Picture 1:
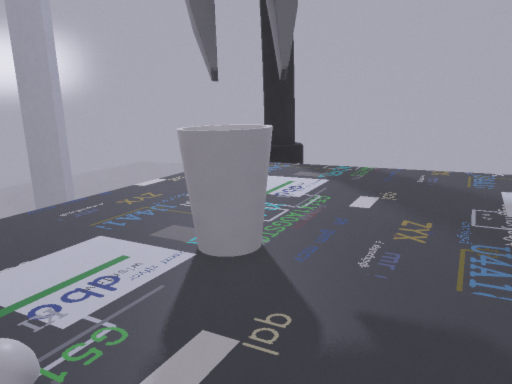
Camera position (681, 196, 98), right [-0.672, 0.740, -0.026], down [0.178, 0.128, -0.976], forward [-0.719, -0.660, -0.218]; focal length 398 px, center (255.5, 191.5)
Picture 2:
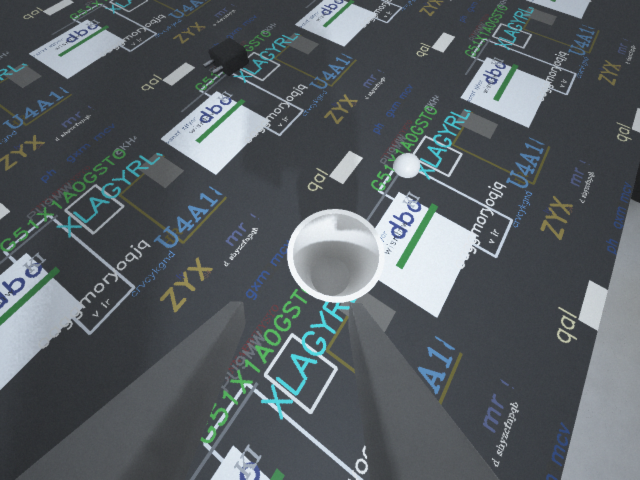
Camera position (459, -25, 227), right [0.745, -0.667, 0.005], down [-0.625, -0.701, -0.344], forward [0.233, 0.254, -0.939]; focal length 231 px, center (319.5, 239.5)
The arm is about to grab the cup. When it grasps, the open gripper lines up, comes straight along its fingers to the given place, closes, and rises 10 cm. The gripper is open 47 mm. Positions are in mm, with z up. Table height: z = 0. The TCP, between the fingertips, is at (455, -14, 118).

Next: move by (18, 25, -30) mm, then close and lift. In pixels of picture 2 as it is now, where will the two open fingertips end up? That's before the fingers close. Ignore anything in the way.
(260, 262) and (336, 263)

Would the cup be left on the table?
Yes.

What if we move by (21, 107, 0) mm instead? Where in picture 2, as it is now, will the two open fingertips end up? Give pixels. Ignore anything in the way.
(168, 146) and (248, 146)

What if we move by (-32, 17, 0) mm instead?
(160, 333) and (268, 334)

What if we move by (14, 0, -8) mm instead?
(272, 293) and (367, 294)
